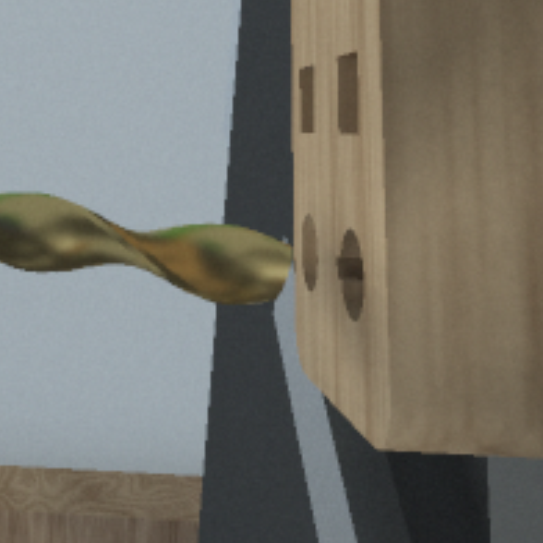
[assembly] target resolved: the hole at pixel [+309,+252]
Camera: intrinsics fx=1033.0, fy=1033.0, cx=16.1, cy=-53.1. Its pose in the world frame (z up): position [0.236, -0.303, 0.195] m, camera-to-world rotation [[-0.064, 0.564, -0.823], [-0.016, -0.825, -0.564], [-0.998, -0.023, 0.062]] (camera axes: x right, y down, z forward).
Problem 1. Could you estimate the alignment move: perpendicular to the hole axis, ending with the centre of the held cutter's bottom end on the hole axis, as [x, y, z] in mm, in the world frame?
[-13.6, -11.9, 0.0]
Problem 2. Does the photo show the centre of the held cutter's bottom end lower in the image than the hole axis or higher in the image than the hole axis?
Lower
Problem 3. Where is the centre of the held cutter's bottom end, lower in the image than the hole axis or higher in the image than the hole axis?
Lower
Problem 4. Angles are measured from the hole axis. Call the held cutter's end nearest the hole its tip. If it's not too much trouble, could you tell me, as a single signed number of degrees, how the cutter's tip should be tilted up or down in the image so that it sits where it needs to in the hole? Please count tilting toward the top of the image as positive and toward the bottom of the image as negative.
+7°
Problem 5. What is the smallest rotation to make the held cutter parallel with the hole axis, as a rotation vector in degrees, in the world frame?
[8, 2, 0]
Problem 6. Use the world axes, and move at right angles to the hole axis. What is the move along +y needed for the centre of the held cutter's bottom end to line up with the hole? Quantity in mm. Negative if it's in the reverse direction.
-11.9
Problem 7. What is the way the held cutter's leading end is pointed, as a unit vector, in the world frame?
[0.04, -0.14, -0.99]
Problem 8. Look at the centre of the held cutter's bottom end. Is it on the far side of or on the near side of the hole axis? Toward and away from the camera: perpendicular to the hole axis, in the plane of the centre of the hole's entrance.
Near side
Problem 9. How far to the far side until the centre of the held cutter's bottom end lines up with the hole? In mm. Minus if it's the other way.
17.8
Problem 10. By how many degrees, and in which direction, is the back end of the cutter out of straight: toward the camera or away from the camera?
5°, toward the camera
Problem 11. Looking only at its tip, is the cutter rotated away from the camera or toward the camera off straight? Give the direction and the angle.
Away from the camera, 5°
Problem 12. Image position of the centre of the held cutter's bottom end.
(281, 273)
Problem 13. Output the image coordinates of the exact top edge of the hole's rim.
(307, 213)
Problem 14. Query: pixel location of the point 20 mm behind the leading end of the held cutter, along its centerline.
(130, 248)
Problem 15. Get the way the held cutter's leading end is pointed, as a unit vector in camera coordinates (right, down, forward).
[0.99, 0.16, -0.02]
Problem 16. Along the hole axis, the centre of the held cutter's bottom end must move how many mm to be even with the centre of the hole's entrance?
7.6 mm
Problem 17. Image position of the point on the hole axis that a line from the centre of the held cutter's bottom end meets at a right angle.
(257, 250)
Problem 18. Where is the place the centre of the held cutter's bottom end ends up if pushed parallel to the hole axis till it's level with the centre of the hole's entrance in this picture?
(339, 275)
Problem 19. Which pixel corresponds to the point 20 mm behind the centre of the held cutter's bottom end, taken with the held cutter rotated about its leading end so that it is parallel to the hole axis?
(128, 267)
